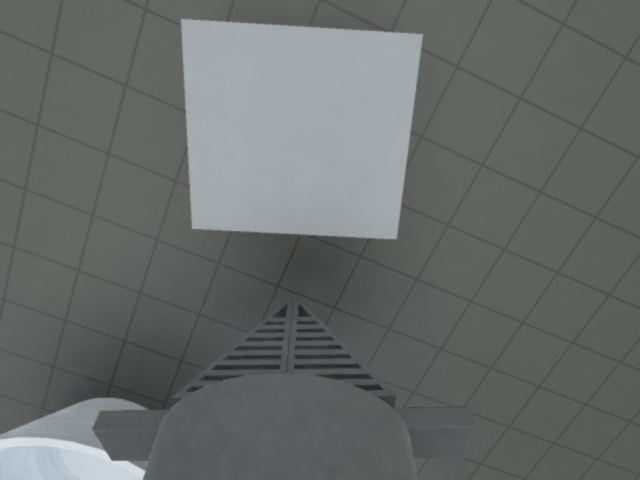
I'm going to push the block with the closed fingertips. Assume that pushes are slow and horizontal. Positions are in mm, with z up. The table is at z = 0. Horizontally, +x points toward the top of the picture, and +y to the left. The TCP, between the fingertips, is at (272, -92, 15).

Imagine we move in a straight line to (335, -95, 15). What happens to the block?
It slides along with almost no turn.

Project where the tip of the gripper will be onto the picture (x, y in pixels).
(298, 134)

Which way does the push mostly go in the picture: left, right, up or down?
up

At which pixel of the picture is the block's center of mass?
(300, 132)
